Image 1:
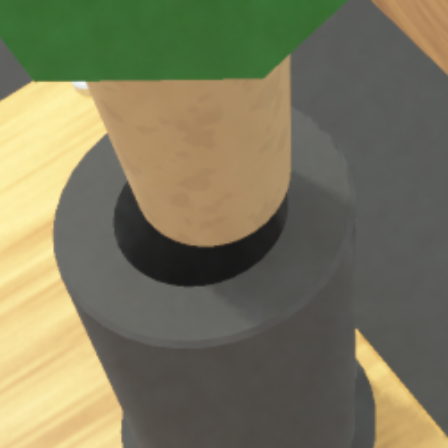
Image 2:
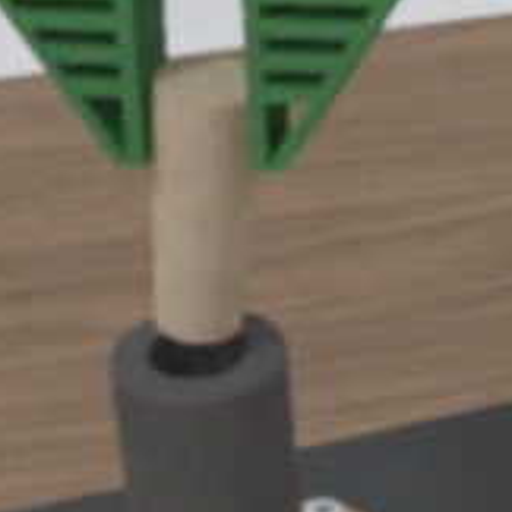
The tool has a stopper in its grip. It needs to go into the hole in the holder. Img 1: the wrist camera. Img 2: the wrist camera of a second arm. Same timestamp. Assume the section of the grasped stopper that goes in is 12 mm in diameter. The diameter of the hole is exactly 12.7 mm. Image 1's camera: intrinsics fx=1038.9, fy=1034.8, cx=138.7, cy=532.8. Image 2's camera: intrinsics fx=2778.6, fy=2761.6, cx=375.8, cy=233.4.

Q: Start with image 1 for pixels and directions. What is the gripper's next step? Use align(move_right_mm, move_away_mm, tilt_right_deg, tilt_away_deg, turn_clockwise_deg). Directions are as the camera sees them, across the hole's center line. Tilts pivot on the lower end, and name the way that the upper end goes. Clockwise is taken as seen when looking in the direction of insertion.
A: align(-1.3, 0.3, 1, 7, 0)
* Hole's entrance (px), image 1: [199, 211]
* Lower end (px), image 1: [211, 174]
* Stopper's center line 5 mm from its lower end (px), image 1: [202, 131]
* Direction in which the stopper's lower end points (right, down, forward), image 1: [0.18, 0.22, 0.96]
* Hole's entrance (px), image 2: [197, 351]
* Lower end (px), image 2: [198, 318]
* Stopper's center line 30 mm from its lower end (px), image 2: [207, 105]
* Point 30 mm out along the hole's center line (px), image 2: [173, 137]
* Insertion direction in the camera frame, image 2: [0.06, 0.87, 0.50]
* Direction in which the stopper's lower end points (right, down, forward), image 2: [-0.07, 0.85, 0.52]
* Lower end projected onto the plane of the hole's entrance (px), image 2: [201, 345]
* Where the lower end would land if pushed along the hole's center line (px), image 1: [218, 210]
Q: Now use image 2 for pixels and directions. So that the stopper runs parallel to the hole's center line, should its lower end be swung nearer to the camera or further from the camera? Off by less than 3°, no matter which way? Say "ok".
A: ok
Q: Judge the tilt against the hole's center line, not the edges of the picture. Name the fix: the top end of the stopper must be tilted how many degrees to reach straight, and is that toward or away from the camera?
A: 2.1 degrees away from the camera
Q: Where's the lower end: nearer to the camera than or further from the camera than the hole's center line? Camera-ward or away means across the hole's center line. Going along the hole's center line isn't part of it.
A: Further
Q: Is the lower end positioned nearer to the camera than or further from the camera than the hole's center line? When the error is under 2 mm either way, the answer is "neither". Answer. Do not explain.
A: neither
